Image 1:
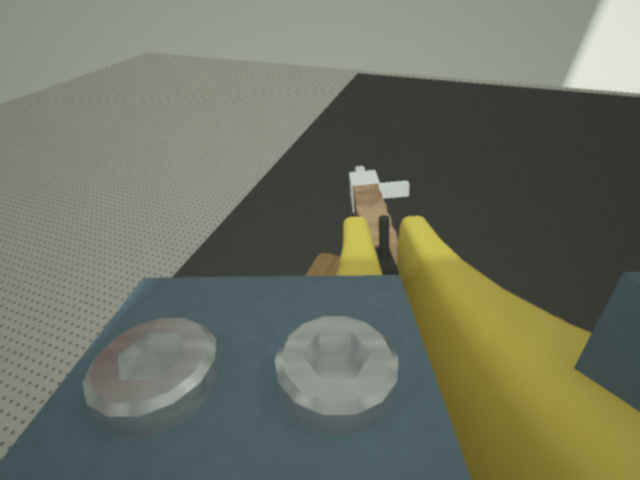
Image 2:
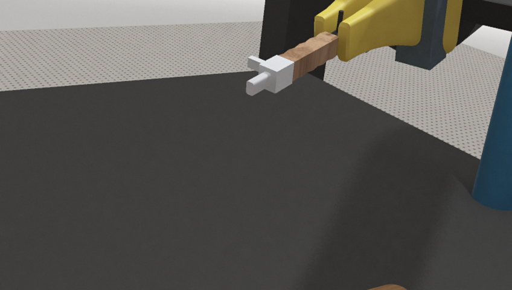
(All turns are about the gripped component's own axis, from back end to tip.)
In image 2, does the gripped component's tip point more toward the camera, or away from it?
toward

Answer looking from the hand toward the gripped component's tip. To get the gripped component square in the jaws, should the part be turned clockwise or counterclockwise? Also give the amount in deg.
5 degrees clockwise

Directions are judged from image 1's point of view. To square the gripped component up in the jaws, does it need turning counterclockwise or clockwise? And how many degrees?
5 degrees clockwise

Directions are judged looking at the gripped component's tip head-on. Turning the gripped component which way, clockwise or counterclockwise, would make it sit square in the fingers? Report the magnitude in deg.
5 degrees counterclockwise
